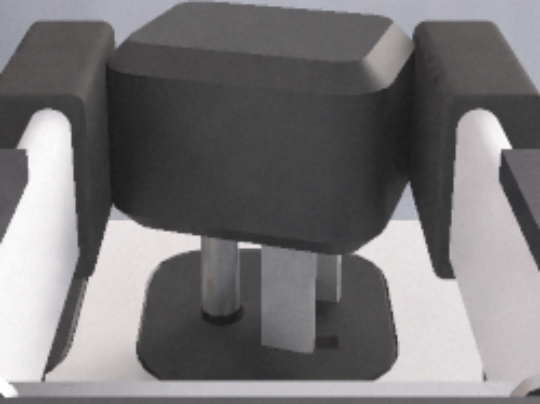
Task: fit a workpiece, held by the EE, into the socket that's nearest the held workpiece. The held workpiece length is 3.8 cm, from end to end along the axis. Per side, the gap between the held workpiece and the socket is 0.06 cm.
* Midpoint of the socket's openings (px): [267, 312]
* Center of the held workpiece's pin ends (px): [263, 316]
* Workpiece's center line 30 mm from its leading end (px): [264, 95]
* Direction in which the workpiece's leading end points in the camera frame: [0.00, 0.95, 0.31]
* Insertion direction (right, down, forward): [0.00, 0.92, 0.39]
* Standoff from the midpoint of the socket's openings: 0.7 mm
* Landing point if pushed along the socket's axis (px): [263, 321]
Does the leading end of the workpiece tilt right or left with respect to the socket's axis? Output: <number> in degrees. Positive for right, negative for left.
0
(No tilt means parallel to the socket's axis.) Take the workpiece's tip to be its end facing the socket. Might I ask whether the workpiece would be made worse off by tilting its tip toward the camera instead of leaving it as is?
Yes
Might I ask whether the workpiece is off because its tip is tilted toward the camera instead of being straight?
Yes
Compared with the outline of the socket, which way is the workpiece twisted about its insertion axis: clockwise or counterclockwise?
It's twisted clockwise.
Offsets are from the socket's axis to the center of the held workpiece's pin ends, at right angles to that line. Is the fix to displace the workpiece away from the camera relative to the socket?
Yes
